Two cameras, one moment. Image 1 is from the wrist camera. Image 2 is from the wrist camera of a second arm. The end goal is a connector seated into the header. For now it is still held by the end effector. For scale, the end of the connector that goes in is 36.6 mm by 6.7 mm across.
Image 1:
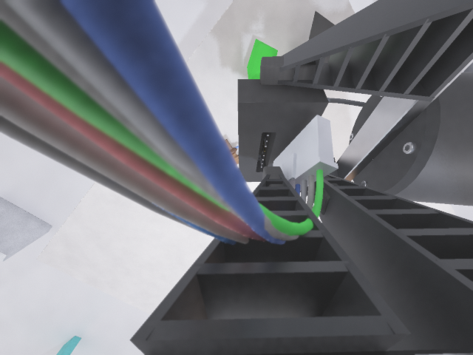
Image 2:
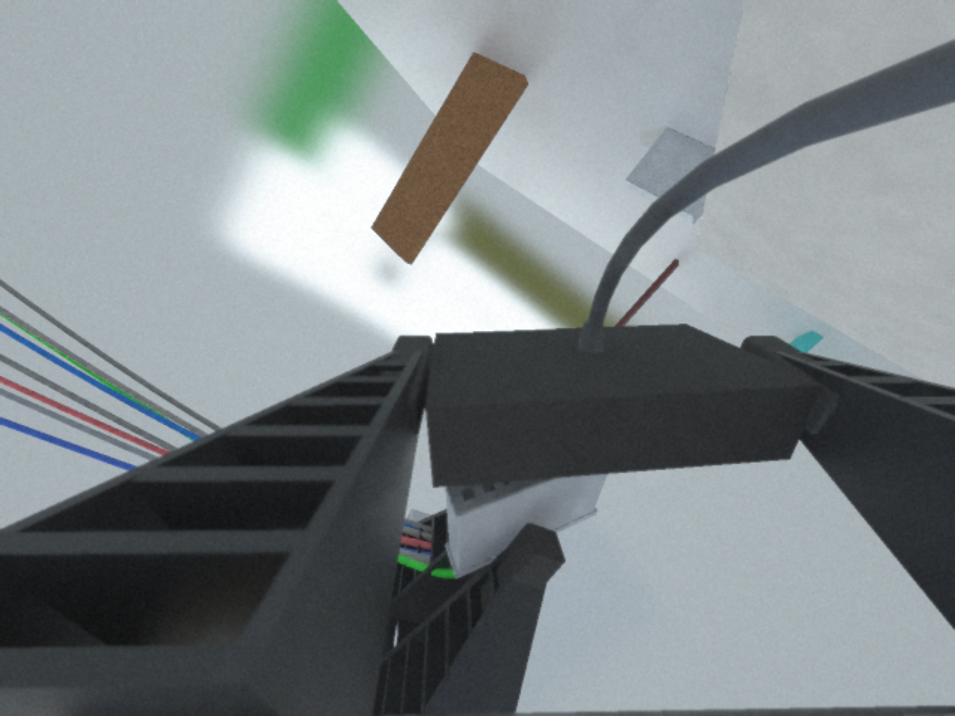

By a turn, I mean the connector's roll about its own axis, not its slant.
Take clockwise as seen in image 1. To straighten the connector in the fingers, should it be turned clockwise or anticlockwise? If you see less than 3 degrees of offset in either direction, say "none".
Anticlockwise
